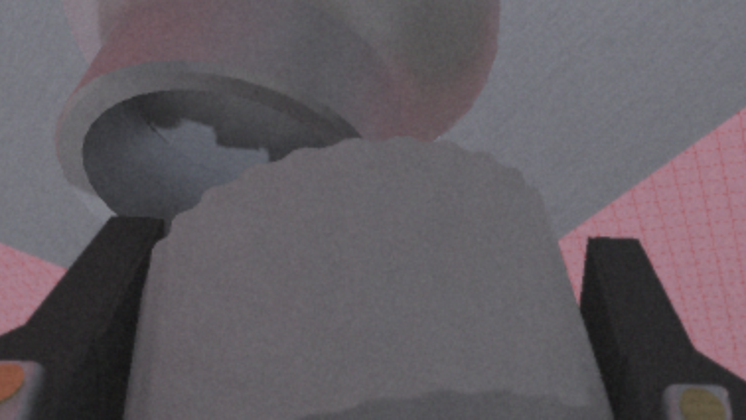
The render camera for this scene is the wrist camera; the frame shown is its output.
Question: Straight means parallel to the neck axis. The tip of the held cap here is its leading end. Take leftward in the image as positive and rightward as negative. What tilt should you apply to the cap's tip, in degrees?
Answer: -14.3°

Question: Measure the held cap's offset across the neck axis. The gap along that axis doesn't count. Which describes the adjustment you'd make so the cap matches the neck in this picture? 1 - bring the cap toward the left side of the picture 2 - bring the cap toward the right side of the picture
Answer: 1

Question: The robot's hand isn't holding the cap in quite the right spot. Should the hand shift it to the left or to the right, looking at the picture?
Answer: It should shift it to the left.
